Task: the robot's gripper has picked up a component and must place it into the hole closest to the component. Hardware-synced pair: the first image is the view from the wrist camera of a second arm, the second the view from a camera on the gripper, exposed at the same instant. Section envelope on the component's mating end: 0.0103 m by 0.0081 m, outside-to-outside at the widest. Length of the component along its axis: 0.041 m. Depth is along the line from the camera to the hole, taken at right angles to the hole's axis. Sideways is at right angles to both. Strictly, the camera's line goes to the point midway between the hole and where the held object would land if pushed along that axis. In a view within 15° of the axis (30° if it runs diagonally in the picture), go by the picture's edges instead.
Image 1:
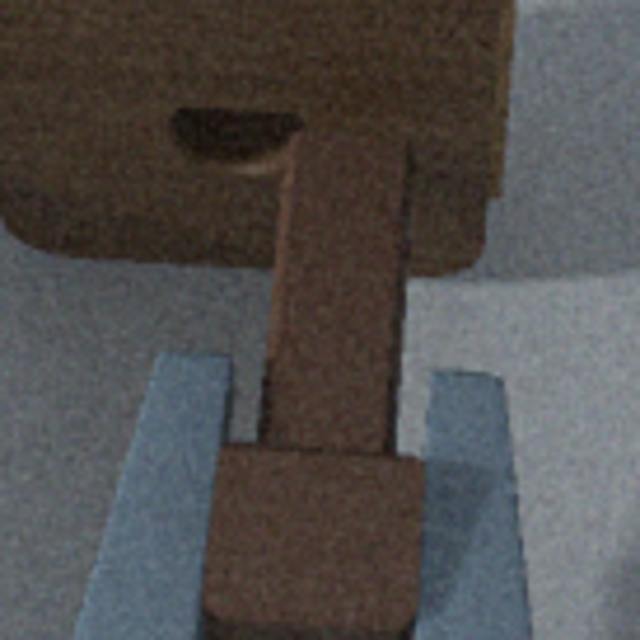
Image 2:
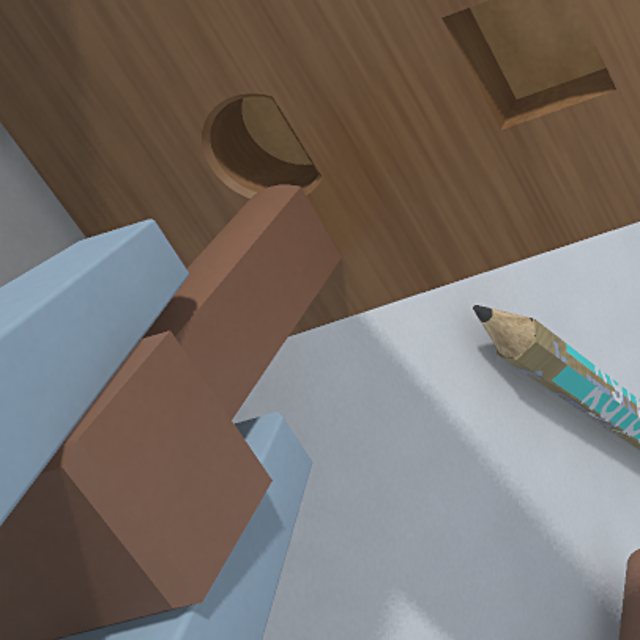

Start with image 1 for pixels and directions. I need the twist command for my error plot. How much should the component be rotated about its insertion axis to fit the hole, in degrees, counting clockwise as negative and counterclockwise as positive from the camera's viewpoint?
2.2°
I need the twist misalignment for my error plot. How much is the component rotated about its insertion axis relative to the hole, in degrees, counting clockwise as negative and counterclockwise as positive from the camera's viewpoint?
-2.2°
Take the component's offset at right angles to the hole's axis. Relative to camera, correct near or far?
Near
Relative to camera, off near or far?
Far
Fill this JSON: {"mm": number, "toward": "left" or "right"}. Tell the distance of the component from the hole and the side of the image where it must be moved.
{"mm": 8.9, "toward": "left"}
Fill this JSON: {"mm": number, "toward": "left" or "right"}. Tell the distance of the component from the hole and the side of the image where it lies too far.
{"mm": 8.9, "toward": "right"}
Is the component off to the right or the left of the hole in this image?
The right
